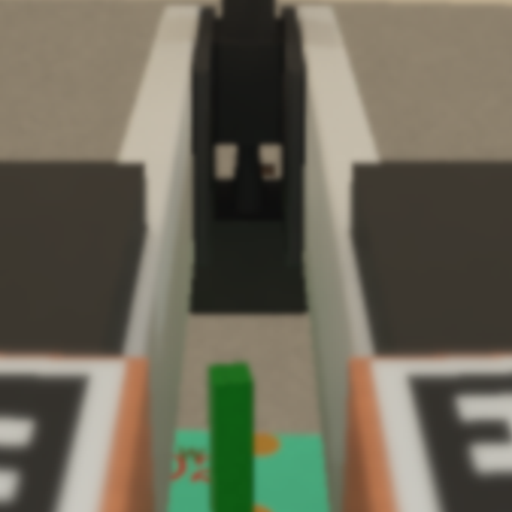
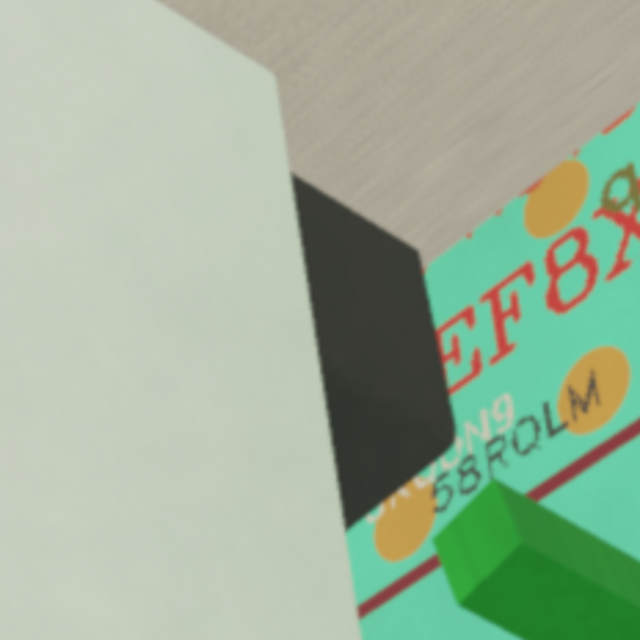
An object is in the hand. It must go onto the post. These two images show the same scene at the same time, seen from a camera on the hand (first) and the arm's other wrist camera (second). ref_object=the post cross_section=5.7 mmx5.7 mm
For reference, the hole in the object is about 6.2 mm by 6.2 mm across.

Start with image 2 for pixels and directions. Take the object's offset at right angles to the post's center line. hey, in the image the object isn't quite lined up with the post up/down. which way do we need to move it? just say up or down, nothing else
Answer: down
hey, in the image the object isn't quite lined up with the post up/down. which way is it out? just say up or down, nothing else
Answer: up
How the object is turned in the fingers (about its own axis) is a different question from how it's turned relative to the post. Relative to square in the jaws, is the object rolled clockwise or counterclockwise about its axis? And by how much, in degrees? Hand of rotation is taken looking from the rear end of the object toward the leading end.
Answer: 0 degrees
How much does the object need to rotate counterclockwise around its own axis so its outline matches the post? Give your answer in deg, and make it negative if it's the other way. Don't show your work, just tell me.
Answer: 10
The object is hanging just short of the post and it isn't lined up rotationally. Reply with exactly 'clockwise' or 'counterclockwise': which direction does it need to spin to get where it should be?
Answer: counterclockwise
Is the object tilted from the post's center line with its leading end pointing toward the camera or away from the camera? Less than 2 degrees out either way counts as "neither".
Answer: neither
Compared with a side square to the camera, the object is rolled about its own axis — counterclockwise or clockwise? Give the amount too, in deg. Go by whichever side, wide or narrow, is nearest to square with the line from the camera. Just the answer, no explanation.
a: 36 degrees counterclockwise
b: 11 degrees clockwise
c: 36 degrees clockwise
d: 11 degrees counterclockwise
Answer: c
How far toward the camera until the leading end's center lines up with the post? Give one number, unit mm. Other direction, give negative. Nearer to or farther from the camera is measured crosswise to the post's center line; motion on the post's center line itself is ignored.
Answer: -0.5
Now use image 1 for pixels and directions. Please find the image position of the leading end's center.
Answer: [247, 289]
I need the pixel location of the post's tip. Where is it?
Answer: [230, 373]
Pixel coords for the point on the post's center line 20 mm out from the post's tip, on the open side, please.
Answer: [229, 241]
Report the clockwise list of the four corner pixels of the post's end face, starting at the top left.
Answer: [207, 364], [247, 361], [254, 381], [213, 385]
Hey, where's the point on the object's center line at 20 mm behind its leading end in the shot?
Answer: [248, 150]
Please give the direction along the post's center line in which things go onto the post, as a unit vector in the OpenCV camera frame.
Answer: [0.00, 0.96, 0.29]
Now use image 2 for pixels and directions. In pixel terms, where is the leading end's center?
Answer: [345, 417]
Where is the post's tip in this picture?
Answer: [475, 540]
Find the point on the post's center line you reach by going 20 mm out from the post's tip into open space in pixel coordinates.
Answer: [219, 399]
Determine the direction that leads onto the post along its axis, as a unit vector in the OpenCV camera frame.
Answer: [0.80, 0.47, 0.37]
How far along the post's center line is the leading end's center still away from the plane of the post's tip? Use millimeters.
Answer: 12.4 mm
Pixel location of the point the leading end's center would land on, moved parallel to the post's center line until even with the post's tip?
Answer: [500, 504]
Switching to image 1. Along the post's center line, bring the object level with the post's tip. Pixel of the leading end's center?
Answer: [247, 369]
